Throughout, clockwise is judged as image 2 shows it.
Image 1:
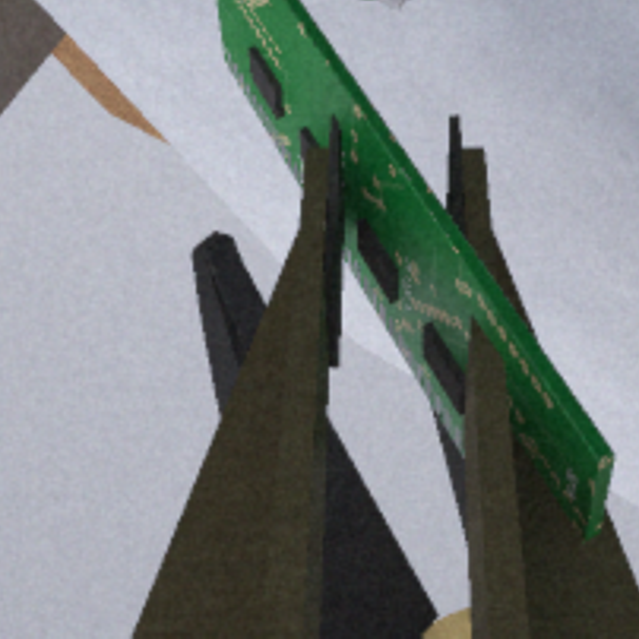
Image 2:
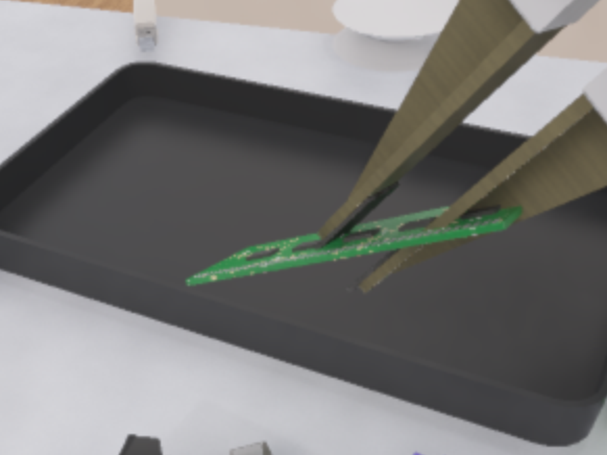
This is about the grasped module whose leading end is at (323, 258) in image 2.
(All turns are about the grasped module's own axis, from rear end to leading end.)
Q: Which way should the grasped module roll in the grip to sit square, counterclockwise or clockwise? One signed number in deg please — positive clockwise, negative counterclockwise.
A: -29

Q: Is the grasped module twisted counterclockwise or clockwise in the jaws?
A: clockwise
